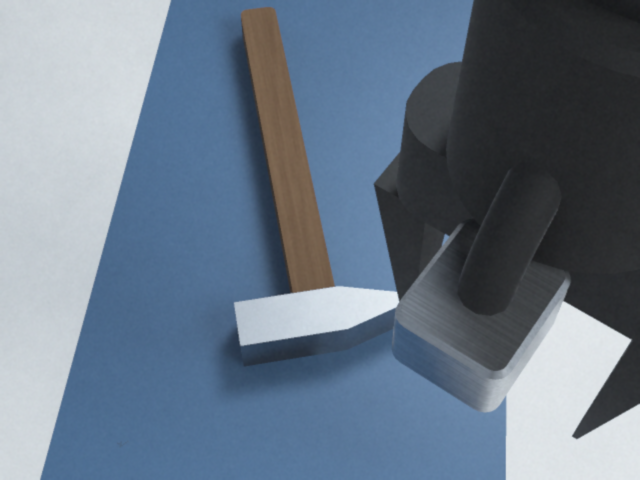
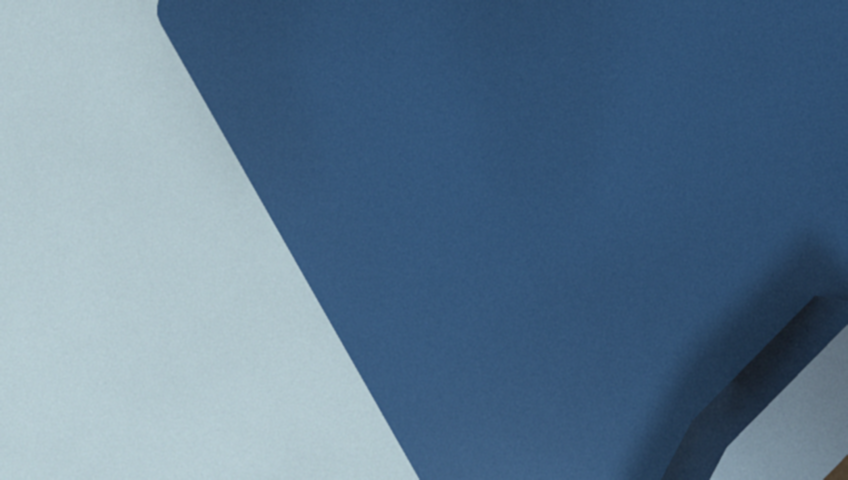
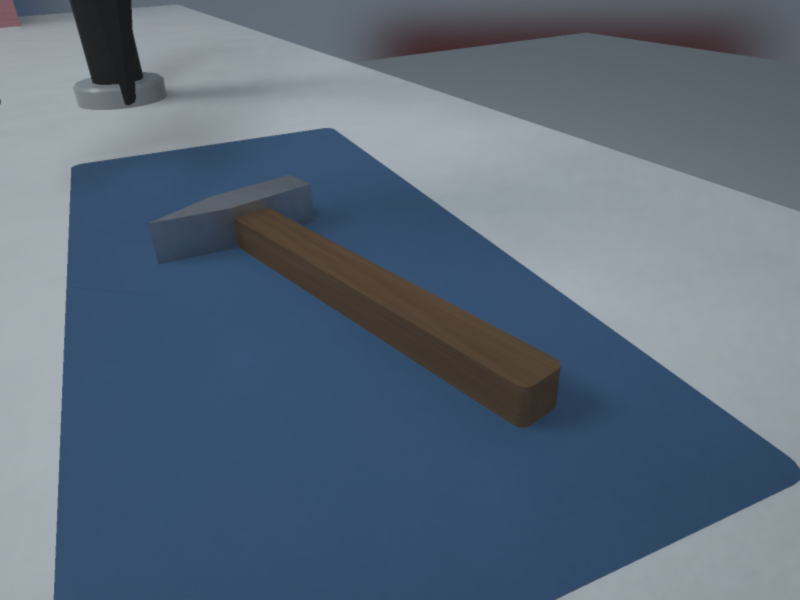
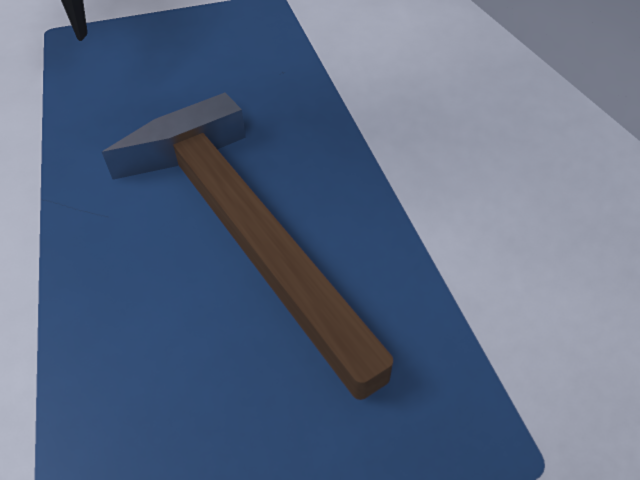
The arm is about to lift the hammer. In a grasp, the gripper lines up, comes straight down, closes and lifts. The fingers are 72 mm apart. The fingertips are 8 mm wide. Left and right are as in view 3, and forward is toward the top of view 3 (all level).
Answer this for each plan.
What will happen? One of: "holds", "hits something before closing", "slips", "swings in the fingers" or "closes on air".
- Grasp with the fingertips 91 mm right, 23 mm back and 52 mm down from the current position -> holds
